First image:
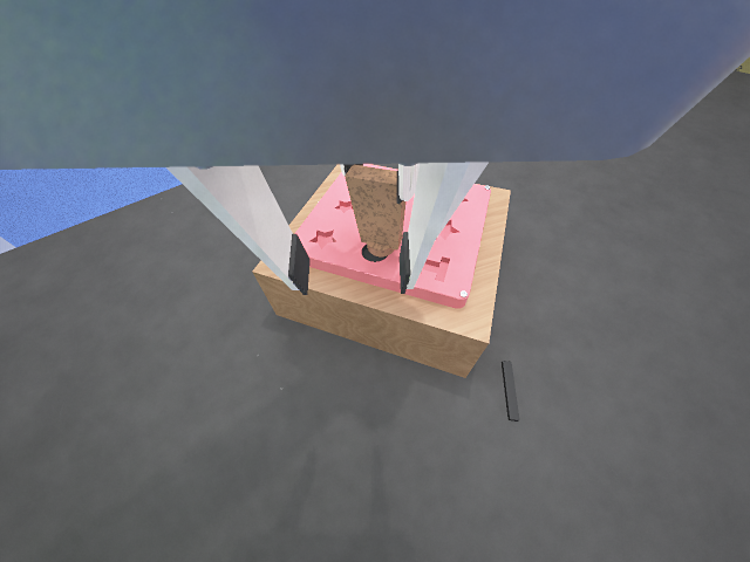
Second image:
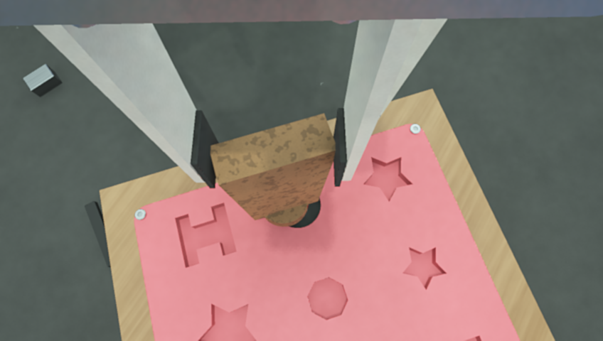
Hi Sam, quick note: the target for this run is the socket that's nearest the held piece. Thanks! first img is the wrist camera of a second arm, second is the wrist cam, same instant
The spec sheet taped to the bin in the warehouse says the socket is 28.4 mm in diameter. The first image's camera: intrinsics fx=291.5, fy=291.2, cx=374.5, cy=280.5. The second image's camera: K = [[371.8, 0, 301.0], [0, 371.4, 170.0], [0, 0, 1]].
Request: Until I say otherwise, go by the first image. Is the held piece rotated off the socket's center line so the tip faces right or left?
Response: right

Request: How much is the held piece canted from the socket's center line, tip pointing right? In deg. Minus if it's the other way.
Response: 2.8

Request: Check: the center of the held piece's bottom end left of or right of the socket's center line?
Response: right

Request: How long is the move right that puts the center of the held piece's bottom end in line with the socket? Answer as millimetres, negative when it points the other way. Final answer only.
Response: -6.7

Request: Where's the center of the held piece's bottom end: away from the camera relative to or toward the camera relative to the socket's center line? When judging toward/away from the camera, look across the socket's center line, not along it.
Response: toward

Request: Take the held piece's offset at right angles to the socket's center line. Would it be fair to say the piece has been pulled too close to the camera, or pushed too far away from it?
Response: pulled

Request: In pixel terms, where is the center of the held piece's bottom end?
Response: (381, 246)

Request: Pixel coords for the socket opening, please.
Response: (375, 251)

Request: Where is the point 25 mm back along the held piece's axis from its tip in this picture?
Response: (380, 227)

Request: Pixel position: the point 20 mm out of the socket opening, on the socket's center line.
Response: (374, 237)

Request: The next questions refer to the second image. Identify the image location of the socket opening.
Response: (297, 205)

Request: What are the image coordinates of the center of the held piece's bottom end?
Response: (284, 203)

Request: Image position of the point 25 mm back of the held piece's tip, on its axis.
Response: (281, 190)

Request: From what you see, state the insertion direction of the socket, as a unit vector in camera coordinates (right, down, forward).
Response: [0.04, 0.30, 0.95]

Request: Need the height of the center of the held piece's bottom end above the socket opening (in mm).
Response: 10.7

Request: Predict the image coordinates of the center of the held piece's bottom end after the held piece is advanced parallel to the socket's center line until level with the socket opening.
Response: (285, 207)

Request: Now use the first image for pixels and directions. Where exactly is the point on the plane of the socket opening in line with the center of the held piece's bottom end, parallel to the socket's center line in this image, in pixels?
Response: (381, 254)
